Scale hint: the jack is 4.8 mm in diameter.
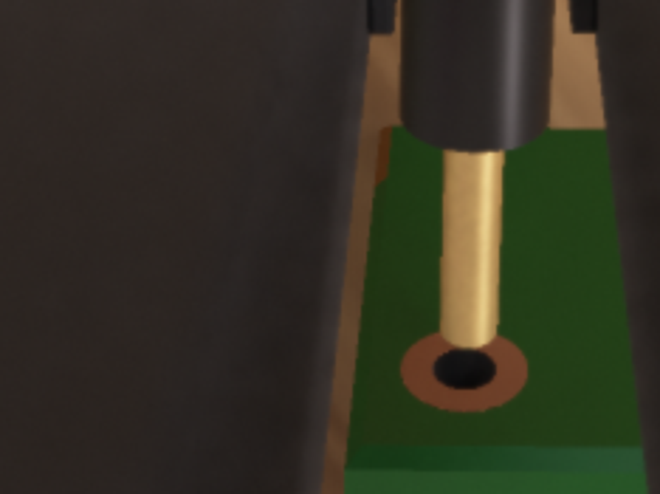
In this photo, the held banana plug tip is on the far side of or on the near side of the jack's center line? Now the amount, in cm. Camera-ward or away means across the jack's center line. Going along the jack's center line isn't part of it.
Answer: 0.33 cm to the near side
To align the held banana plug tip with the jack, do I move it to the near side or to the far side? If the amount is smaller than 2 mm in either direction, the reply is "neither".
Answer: far side
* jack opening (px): [464, 369]
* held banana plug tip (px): [468, 336]
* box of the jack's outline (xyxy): [432, 348, 496, 390]
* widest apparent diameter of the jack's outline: 64 px
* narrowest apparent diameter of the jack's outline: 42 px
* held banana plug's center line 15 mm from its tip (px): [473, 152]
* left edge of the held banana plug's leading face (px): [448, 336]
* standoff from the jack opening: 0.54 cm
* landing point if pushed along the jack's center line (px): [466, 399]
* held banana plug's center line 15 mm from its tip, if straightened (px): [473, 152]
